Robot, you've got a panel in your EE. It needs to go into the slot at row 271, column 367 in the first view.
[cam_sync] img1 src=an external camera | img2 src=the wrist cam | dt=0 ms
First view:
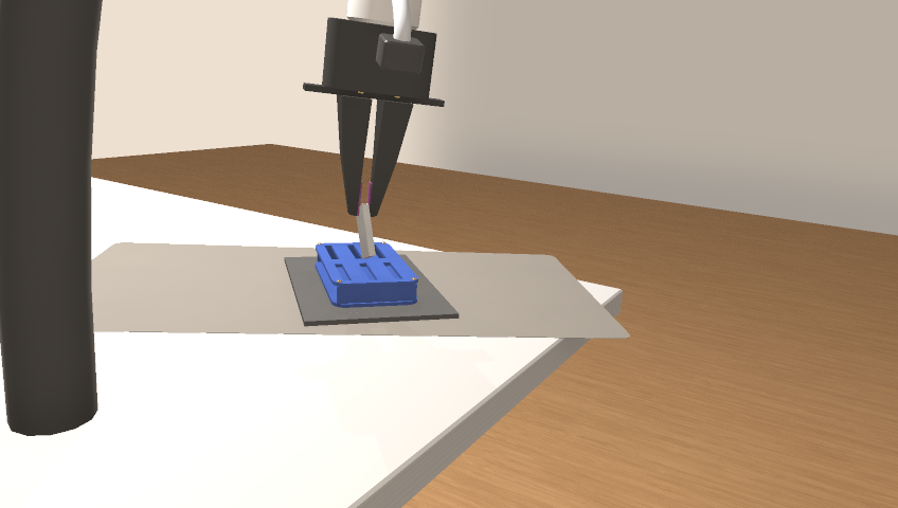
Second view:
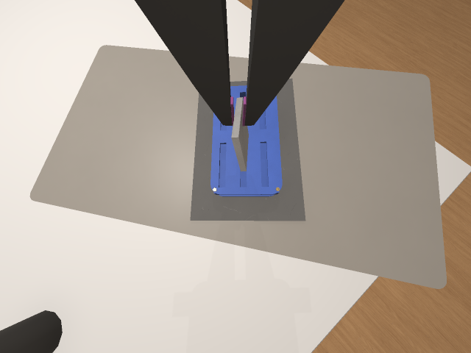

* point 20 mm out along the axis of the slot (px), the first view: [368, 251]
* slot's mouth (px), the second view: [243, 163]
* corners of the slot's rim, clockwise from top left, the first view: [358, 263], [366, 263], [377, 279], [369, 279]
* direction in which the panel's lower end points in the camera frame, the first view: [0.14, 0.99, -0.02]

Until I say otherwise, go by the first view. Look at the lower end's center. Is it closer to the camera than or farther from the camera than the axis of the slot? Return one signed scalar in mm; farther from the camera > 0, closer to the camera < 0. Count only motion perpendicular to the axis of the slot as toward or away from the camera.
+11.3

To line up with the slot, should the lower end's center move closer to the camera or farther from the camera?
closer
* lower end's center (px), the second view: [245, 151]

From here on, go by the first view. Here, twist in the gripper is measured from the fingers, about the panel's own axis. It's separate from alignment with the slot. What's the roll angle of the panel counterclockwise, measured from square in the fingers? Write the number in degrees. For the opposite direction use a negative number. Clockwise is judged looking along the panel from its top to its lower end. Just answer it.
-5
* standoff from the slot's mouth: 10.8 mm

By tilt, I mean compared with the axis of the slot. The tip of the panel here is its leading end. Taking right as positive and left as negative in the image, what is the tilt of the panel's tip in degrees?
10°

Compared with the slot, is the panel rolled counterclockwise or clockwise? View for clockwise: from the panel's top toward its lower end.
clockwise
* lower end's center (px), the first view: [368, 257]
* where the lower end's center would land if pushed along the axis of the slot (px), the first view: [368, 267]
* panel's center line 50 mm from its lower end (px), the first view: [361, 206]
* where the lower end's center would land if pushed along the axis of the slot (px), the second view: [245, 155]
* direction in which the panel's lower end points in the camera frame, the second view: [0.17, 0.54, 0.82]

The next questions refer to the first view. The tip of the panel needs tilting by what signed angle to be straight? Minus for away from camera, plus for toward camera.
-17°
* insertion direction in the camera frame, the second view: [0.07, 0.24, 0.97]
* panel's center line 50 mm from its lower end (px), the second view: [237, 115]

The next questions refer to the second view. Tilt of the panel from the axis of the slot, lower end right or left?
right

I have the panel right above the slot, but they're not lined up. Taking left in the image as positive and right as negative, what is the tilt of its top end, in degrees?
4°
